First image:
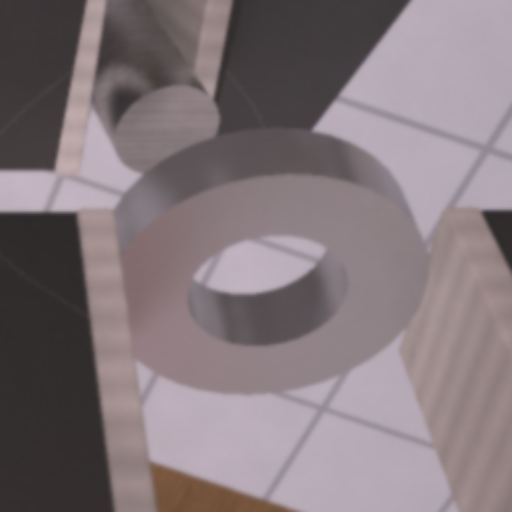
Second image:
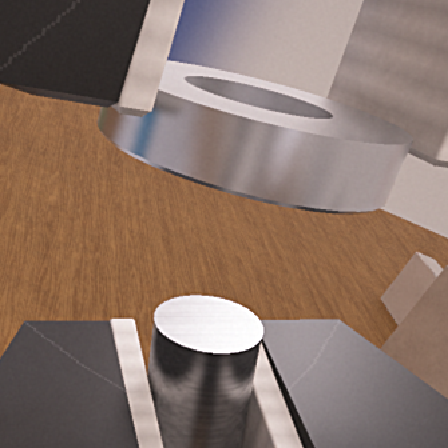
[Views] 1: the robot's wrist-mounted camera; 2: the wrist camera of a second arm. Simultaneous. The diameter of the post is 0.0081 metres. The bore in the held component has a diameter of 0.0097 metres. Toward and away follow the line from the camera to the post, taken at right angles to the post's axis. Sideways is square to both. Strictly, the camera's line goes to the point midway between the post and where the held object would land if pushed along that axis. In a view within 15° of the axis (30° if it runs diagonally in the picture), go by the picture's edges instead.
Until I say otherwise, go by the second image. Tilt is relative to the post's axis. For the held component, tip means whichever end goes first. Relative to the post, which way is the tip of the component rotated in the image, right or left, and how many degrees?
Left, 10 degrees

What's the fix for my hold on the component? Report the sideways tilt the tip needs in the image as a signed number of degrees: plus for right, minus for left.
10°

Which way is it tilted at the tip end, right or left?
left

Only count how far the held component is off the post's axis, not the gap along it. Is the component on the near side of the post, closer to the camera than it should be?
Yes

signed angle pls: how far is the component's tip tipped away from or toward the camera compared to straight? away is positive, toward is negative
-8°
